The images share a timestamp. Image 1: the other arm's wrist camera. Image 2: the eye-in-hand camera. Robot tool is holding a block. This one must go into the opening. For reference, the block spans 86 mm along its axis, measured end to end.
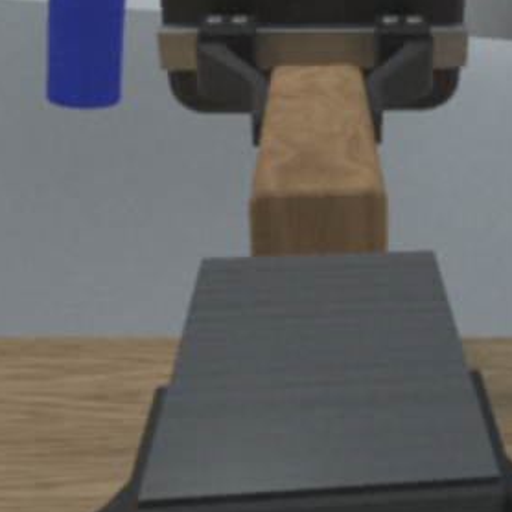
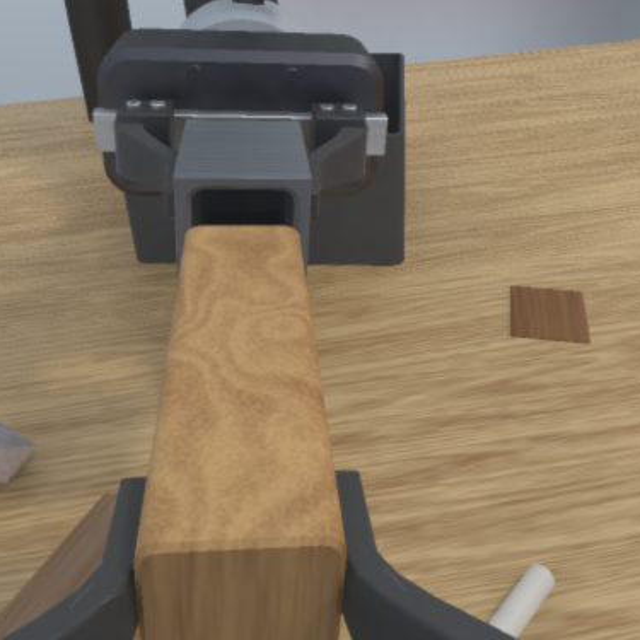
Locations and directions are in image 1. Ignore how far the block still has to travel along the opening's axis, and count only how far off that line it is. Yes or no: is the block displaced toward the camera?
Yes

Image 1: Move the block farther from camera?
Yes

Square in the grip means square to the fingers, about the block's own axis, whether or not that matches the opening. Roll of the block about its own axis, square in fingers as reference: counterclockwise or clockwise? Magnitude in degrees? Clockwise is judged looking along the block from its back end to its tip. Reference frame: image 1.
0°
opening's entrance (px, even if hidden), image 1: [321, 350]
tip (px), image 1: [319, 253]
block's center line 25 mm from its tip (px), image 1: [318, 196]
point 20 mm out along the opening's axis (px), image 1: [320, 284]
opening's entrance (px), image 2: [242, 238]
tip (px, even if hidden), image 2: [242, 274]
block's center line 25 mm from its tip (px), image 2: [242, 336]
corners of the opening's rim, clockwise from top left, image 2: [189, 191], [295, 192], [291, 281], [192, 282]
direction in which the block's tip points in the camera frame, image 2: [-0.10, -0.43, 0.90]
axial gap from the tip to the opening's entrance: 25.2 mm
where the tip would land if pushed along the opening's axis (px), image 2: [242, 226]
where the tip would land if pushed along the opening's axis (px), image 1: [320, 331]
